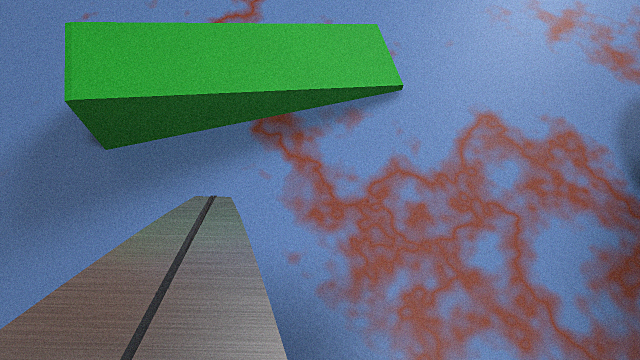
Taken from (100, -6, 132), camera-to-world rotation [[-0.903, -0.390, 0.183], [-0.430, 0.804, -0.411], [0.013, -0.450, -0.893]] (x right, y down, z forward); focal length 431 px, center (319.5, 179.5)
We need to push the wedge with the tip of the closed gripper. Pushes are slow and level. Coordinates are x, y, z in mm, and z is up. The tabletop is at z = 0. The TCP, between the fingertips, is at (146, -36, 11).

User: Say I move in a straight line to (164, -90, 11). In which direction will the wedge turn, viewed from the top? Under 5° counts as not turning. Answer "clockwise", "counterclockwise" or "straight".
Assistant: counterclockwise
